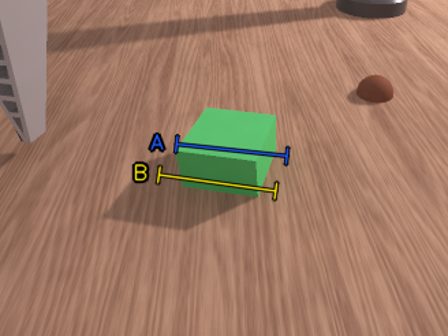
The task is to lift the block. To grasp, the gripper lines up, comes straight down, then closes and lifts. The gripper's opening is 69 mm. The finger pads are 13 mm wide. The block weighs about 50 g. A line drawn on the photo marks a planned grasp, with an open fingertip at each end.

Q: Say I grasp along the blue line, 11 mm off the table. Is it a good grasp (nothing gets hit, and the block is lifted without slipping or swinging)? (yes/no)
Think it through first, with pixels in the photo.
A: Open fingertips: (176, 144) and (286, 156)
Way in: clear.
The fingers overlap it by 15 mm from their tips.
Width at the pads: 44 mm
Once gripped, the pads press on it head-on.
Weight: about 50 g
Center of mass: (230, 149), 2 mm horizontally from the middle of where it's gripped
The pads can hold that.
Answer: yes
